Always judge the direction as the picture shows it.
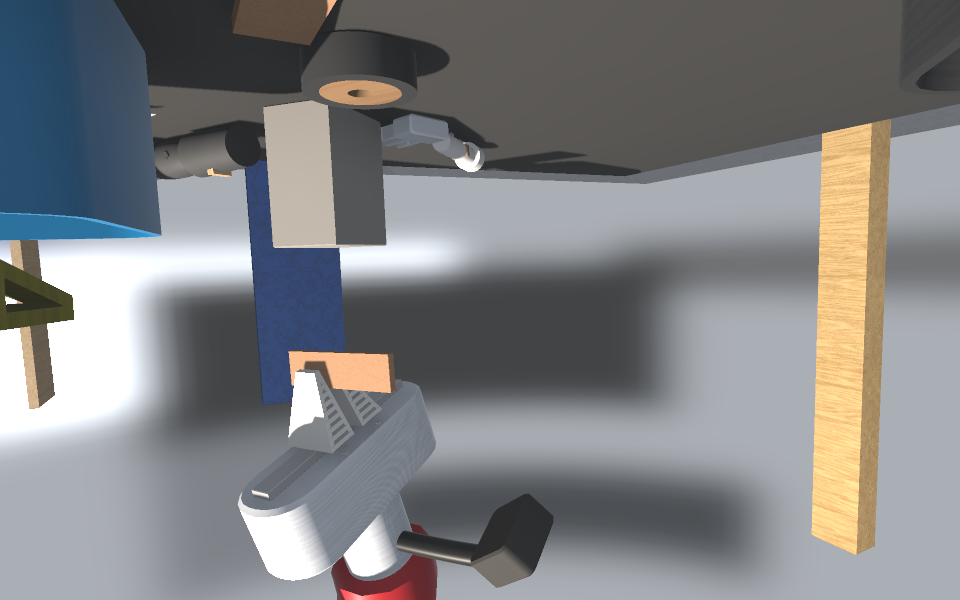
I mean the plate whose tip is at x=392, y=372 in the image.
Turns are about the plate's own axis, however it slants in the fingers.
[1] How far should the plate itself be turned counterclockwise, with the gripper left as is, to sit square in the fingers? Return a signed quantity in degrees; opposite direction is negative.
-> 17

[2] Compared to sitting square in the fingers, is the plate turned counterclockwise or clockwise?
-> Clockwise
